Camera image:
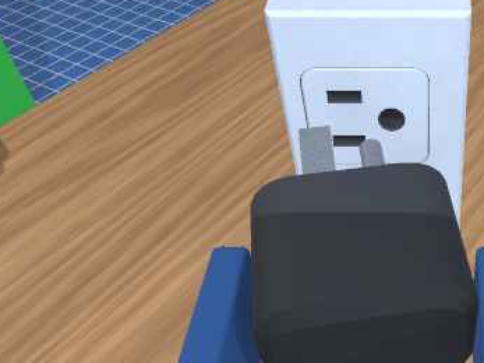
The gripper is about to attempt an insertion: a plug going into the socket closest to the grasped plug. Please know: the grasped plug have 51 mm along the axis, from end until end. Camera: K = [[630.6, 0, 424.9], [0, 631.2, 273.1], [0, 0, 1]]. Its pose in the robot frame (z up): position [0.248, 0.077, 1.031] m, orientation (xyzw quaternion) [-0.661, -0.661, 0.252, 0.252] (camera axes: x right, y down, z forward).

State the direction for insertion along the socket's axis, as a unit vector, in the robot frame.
[-1.00, 0.00, 0.00]
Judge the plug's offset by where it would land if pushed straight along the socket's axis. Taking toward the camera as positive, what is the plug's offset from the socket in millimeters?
7.6 mm
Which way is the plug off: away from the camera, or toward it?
toward
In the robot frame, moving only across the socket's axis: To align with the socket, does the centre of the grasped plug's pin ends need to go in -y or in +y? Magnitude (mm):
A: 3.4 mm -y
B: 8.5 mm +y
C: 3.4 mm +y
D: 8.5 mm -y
C
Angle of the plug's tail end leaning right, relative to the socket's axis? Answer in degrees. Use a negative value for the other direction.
11
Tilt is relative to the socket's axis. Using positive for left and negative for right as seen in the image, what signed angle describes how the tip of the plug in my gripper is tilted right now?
11°
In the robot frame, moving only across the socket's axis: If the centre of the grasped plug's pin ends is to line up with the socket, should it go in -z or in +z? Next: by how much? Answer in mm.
-z, 8.3 mm
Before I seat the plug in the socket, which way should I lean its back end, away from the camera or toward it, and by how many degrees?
Toward the camera, by 4 degrees.
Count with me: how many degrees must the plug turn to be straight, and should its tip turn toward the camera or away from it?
4 degrees, away from the camera.
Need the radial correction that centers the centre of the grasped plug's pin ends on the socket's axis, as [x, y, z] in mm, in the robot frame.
[0.0, 3.4, -8.3]
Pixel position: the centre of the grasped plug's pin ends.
(342, 149)
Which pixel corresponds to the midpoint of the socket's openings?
(367, 119)
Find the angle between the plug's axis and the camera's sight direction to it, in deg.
43 degrees
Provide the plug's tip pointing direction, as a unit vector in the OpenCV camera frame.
[-0.18, -0.80, 0.58]
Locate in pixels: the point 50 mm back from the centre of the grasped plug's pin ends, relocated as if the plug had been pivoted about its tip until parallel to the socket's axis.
(315, 342)
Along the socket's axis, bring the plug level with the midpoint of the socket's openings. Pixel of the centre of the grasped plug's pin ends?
(350, 89)
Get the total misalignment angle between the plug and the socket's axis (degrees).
12 degrees
